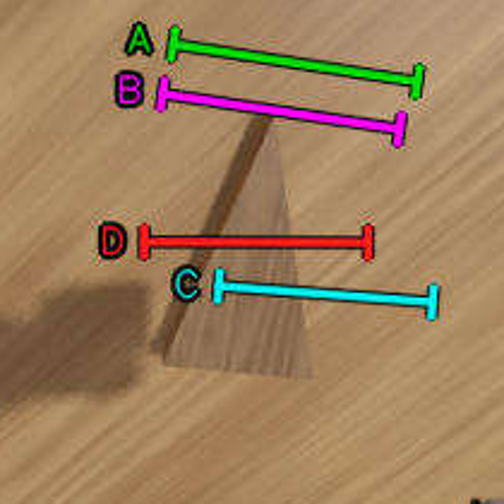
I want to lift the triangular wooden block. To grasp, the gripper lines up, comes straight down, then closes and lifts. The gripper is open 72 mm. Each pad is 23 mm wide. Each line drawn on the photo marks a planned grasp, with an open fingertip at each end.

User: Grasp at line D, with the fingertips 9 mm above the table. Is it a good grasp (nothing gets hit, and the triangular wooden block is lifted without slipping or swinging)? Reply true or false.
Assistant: true
